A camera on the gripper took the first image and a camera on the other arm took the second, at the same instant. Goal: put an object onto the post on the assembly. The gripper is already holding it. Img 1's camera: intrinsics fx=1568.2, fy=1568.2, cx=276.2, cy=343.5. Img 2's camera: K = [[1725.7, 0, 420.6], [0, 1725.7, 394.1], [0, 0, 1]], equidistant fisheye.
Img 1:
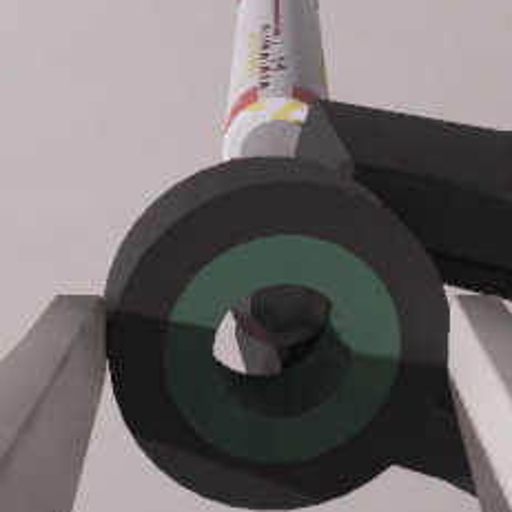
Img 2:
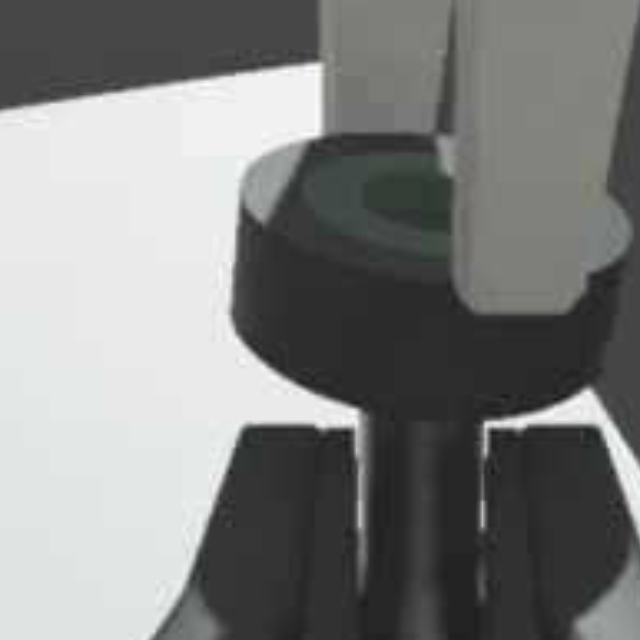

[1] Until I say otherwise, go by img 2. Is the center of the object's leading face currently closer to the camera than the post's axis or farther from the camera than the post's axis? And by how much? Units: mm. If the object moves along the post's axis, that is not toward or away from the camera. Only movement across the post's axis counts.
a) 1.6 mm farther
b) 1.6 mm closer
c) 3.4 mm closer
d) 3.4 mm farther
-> a
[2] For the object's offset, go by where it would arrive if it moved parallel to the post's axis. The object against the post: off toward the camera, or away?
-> away
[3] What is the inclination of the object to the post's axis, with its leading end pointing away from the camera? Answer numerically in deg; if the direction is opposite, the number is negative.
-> 8
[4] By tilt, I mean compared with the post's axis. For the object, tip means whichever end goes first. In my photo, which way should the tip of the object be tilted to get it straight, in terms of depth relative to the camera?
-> Toward the camera
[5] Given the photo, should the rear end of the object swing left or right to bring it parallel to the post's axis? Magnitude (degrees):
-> left, 7°
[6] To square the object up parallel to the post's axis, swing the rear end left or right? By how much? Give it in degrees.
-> left, 7°
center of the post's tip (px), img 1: (280, 305)
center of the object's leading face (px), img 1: (263, 313)
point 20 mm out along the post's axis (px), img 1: (281, 400)
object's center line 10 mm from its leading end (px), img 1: (282, 348)
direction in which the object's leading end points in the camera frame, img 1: [-0.16, -0.31, 0.94]
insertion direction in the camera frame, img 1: [0.00, -0.39, 0.92]
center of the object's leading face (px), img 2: (418, 333)
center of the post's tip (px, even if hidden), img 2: (421, 372)
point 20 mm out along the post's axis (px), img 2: (421, 106)
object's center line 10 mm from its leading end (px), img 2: (435, 210)
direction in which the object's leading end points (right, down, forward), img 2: [-0.12, 0.88, 0.47]
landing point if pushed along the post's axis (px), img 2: (418, 365)
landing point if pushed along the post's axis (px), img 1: (263, 302)
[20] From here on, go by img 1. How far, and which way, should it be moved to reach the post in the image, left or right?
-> 1.5 mm right
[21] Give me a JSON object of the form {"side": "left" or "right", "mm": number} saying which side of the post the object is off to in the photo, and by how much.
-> {"side": "left", "mm": 1.5}
